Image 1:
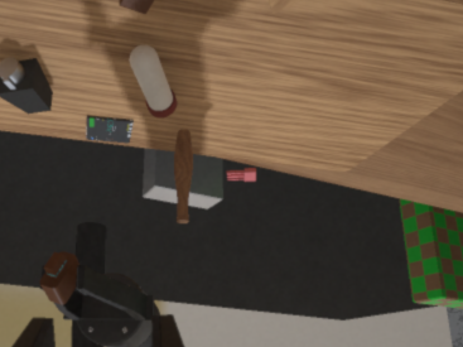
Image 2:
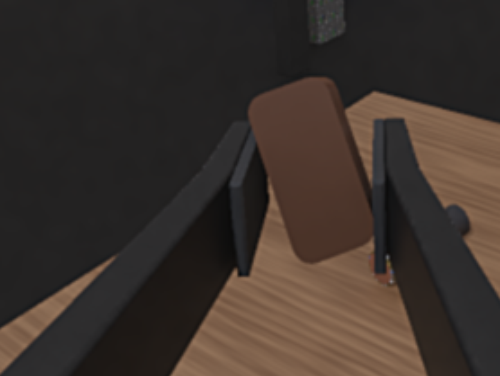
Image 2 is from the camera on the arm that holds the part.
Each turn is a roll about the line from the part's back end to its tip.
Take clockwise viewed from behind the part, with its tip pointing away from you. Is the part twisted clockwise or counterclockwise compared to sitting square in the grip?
counterclockwise
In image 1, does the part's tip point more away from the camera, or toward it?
toward
